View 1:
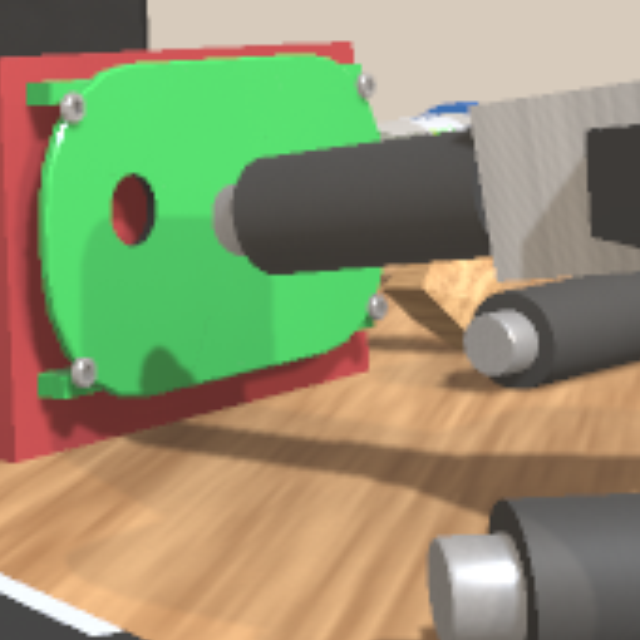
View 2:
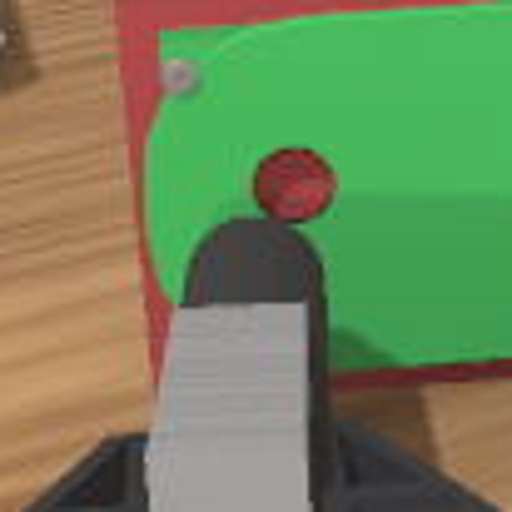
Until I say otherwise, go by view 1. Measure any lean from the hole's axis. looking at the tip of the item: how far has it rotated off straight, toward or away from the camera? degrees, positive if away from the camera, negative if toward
+5°
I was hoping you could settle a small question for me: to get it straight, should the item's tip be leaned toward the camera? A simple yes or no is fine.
Yes
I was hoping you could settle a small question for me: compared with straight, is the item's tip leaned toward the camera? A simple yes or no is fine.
No
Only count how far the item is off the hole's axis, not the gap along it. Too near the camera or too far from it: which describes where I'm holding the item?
Too near the camera.
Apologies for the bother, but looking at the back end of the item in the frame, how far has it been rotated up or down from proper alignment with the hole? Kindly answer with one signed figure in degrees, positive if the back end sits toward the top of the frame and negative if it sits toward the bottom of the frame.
+7°
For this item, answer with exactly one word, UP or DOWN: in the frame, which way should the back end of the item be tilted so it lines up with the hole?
DOWN
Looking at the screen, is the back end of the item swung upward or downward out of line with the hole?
upward
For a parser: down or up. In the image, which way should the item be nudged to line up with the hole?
up
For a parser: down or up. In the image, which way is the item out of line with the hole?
down
